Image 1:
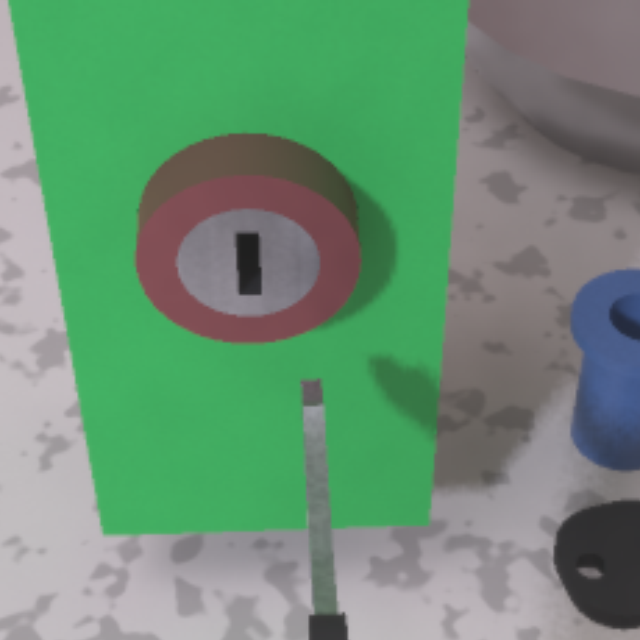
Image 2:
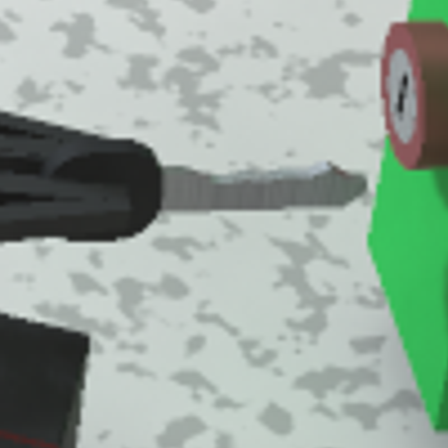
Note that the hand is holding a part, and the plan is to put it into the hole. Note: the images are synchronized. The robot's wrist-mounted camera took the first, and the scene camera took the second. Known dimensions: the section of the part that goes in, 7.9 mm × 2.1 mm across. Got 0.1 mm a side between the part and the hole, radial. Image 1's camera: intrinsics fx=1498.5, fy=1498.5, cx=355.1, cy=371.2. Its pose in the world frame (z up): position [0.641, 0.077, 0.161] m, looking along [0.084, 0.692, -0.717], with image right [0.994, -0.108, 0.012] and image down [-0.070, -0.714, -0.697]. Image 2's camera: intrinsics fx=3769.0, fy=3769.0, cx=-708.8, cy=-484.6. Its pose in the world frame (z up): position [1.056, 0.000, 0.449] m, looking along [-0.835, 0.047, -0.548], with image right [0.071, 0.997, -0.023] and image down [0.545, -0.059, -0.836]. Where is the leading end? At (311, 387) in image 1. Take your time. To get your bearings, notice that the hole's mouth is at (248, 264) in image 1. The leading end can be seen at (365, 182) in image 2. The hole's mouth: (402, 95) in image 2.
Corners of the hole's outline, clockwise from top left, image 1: (234, 232), (259, 231), (262, 294), (238, 295)
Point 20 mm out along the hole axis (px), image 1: (249, 415)
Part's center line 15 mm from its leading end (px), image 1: (318, 502)
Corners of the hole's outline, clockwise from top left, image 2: (404, 69), (408, 80), (400, 121), (396, 110)
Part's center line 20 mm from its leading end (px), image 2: (232, 186)
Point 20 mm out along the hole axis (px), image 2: (268, 99)
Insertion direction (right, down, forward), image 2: [1.00, -0.03, 0.00]
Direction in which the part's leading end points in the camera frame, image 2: [1.00, -0.03, 0.01]
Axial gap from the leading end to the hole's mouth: 5.5 mm
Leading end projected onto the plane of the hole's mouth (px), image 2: (401, 181)
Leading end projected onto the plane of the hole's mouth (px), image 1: (309, 349)

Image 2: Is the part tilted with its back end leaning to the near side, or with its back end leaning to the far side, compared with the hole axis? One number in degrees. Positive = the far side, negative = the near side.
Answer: -0.8

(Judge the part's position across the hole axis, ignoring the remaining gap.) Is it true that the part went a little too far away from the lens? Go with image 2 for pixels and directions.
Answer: Yes

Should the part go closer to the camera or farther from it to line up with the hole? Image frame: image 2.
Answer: Closer

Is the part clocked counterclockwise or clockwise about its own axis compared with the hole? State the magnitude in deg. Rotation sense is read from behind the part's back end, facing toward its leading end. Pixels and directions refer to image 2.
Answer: 0.5 degrees counterclockwise
